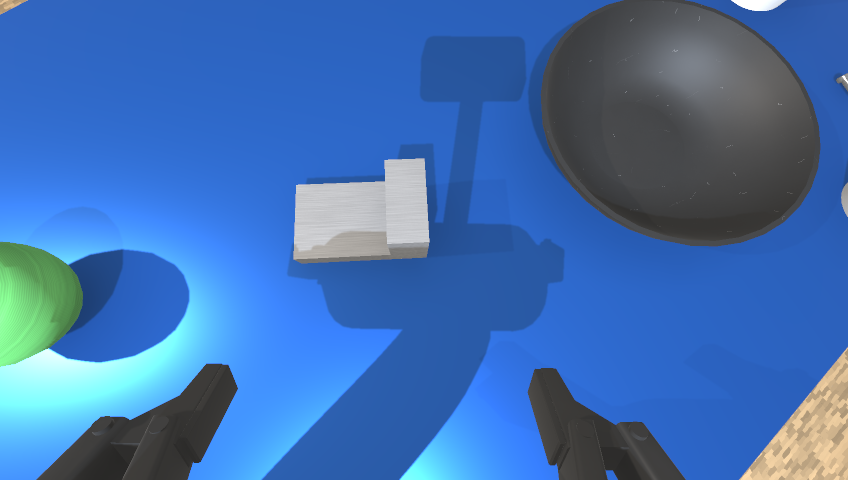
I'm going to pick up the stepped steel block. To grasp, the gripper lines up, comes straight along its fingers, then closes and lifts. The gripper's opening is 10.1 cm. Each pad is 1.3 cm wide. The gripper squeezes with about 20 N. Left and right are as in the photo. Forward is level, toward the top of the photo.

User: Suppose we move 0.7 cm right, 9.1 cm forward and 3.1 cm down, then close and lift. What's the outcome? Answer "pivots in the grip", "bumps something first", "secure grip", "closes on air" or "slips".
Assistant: closes on air

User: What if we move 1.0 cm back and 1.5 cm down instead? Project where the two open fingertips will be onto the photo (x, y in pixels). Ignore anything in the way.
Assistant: [251, 399] and [519, 402]
